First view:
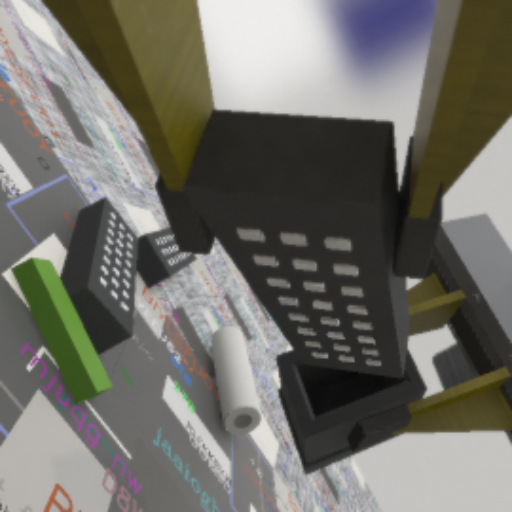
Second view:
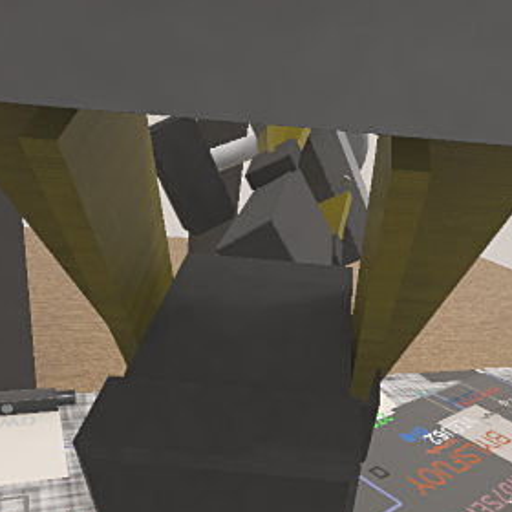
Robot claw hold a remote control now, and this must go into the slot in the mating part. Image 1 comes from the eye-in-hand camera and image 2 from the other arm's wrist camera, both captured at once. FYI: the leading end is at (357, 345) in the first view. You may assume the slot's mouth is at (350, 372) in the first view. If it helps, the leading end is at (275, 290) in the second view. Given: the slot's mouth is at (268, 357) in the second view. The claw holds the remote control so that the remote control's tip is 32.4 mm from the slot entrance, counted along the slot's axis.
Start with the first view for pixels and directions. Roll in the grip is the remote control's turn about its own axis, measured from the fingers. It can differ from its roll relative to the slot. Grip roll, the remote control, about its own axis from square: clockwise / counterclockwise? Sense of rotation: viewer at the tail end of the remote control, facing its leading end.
Clockwise
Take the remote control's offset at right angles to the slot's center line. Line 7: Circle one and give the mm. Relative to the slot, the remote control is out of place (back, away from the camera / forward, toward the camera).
Forward, toward the camera, 2 mm
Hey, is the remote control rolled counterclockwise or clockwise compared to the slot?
Clockwise
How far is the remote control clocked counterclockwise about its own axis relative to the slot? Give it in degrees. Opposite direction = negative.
-33
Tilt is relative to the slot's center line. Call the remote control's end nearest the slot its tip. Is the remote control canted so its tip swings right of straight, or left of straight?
Right
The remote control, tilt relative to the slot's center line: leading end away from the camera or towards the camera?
Away
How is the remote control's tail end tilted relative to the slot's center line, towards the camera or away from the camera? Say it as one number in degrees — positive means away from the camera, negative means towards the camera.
-7
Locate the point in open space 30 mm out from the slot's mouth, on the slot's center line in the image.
(354, 343)
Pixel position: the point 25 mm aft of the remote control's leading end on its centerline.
(348, 322)
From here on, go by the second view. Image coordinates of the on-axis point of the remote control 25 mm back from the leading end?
(281, 264)
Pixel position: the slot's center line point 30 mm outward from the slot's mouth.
(281, 295)
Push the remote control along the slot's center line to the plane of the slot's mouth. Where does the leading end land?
(260, 356)
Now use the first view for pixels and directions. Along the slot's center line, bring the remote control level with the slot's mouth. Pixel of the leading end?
(352, 377)
